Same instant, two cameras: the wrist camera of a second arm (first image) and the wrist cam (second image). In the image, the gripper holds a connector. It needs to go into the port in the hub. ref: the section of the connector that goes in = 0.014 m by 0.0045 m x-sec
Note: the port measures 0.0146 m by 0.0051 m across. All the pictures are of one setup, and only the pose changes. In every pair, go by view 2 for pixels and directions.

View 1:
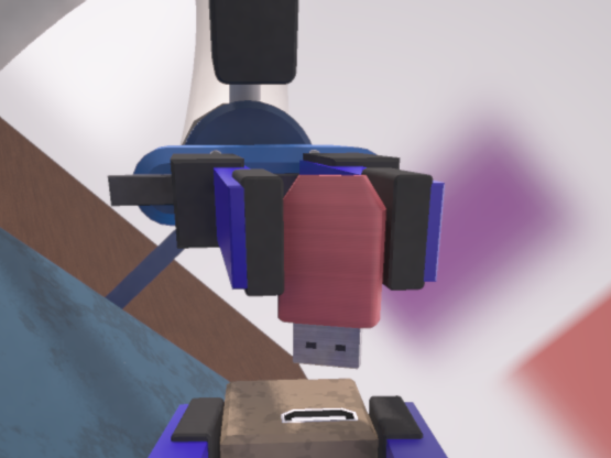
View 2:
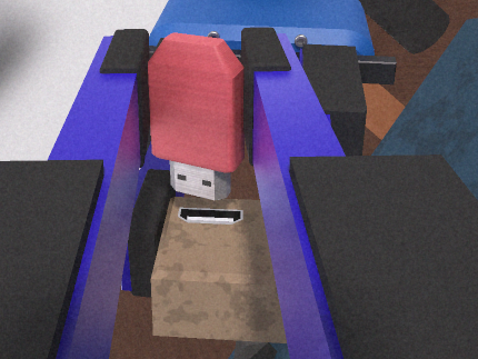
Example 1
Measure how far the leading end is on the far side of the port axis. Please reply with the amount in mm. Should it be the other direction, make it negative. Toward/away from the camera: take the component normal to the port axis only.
-5
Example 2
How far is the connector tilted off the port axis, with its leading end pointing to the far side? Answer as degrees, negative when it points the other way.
3
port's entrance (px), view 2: x=210, y=216

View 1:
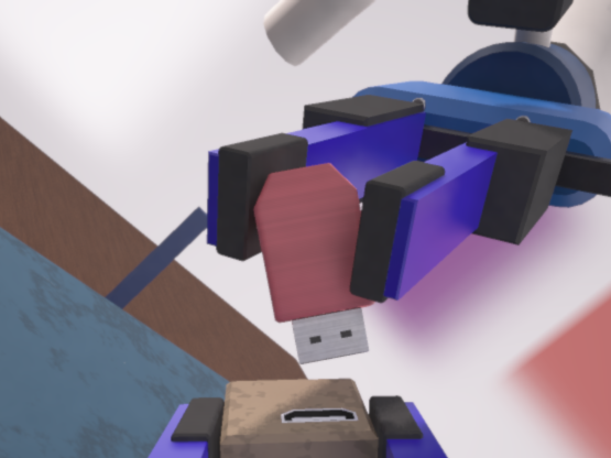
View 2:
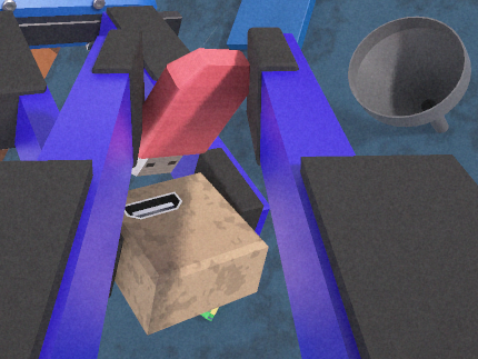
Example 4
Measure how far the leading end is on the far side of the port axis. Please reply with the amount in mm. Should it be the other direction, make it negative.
-2
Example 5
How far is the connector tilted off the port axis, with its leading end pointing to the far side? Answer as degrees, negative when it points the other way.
11
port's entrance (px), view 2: x=153, y=206

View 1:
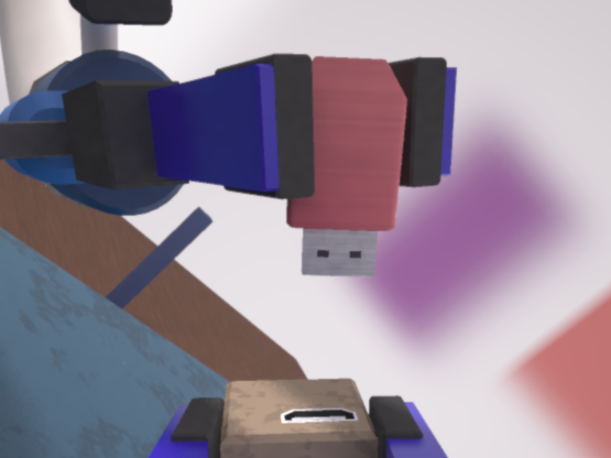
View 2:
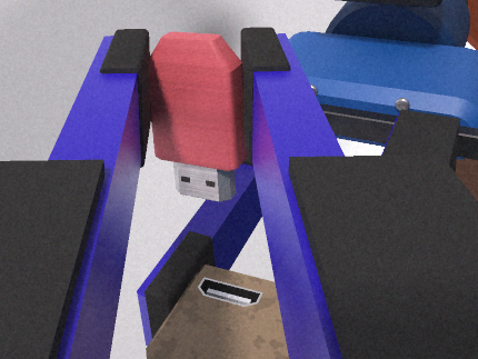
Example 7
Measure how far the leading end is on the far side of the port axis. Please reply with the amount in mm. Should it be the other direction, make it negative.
-2
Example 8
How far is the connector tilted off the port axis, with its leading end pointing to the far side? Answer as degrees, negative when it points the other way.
-1
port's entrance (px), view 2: x=228, y=292

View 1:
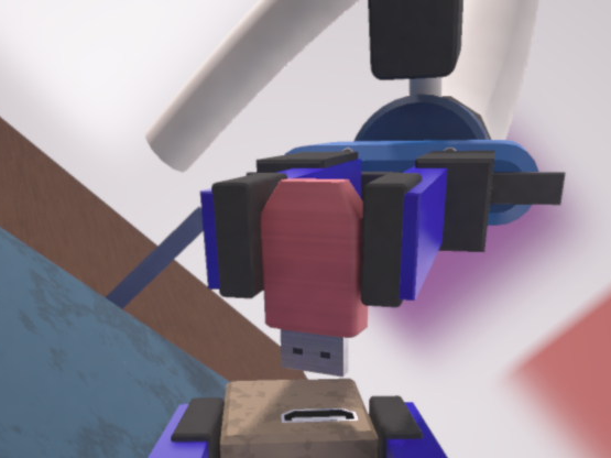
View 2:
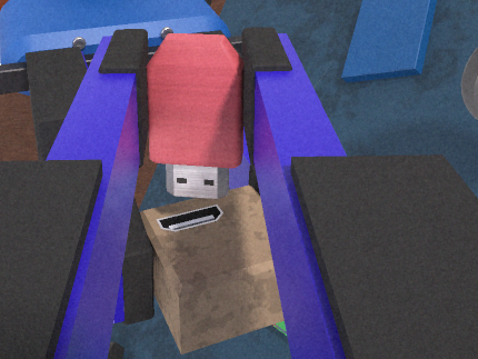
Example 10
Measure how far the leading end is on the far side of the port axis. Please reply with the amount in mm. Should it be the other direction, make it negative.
-3
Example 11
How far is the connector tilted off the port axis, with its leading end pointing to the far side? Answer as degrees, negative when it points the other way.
-1
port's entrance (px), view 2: x=191, y=219

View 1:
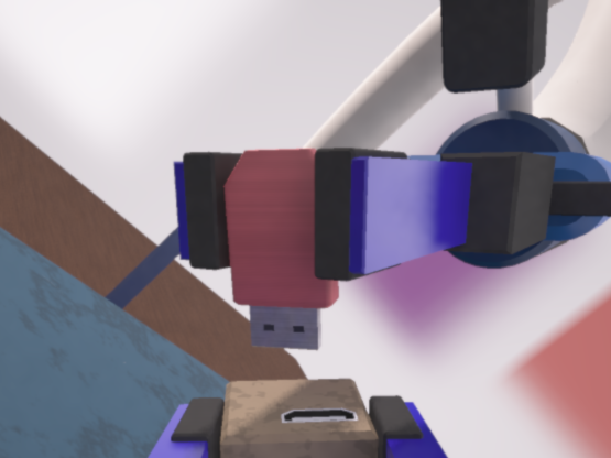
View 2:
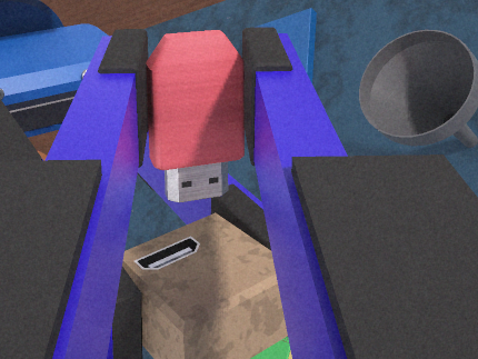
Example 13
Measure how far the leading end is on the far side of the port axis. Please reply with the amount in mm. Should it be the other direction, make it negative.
0
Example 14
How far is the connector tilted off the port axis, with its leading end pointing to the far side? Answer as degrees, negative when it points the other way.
-1
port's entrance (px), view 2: x=170, y=254
